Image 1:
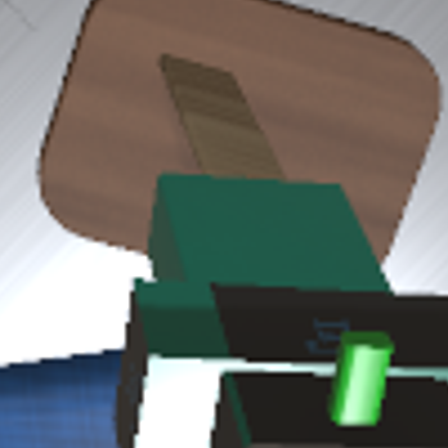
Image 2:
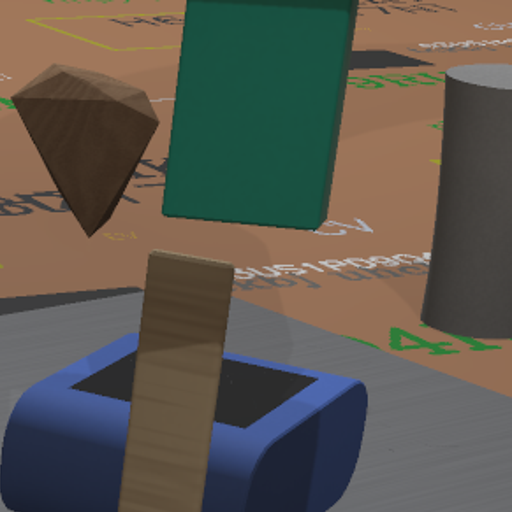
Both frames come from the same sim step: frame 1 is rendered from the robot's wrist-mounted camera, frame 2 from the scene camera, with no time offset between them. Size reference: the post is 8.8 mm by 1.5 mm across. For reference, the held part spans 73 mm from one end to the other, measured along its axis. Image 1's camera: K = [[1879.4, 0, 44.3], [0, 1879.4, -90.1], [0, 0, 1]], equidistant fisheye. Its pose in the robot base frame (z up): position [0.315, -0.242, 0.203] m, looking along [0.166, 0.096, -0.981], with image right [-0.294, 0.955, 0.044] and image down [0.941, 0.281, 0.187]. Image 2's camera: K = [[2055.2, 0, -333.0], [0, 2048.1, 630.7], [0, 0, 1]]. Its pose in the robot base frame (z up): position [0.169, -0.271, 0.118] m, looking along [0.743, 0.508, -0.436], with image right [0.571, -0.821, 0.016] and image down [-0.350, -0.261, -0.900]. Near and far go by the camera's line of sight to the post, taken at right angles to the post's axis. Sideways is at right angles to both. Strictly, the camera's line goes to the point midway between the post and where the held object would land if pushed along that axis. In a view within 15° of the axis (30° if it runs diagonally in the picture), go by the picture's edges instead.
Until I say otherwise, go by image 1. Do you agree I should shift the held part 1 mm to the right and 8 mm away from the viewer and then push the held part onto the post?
No. Tilt the held part's rear end 5 degrees toward the viewer, pivoting on its leading end. Turn it 11 degrees clockwise, as seen from its rear end. Then make that move, and slide it straight on.
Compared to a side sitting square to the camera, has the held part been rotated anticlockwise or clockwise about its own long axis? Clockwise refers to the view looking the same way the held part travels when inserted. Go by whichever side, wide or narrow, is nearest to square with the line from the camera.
clockwise
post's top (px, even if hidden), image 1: [287, 272]
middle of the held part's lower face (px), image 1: [244, 218]
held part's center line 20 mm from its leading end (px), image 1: [290, 346]
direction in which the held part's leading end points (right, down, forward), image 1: [-0.05, -0.27, 0.96]
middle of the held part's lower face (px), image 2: [243, 219]
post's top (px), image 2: [192, 256]
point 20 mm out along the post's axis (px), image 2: [219, 48]
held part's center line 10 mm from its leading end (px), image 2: [258, 109]
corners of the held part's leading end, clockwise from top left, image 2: [159, 216], [173, 206], [327, 221], [317, 232]
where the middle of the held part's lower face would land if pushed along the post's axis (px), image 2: [235, 279]
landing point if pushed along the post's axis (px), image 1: [234, 193]
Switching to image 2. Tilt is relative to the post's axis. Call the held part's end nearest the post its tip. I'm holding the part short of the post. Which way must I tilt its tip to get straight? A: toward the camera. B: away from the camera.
B
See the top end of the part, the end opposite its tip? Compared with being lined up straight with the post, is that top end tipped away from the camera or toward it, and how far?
Away from the camera, 5 degrees.
